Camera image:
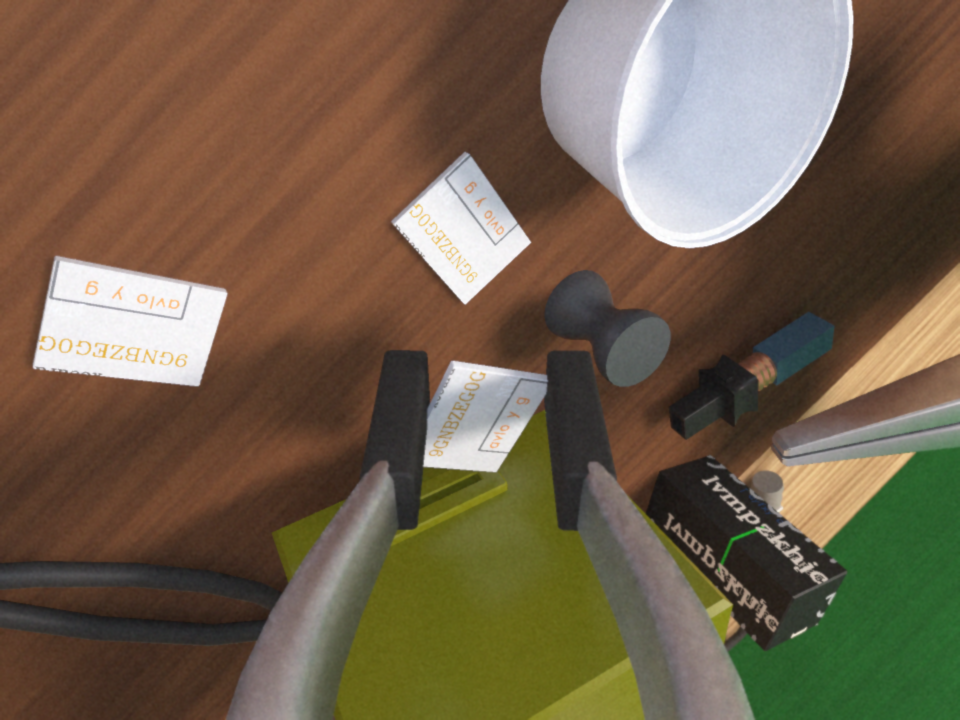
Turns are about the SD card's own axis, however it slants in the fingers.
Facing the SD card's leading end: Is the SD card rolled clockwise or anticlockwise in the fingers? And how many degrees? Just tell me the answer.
14° clockwise

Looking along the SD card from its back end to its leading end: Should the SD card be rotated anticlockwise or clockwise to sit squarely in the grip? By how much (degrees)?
14° clockwise

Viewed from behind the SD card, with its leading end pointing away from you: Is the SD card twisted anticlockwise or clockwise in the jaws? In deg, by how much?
14° anticlockwise
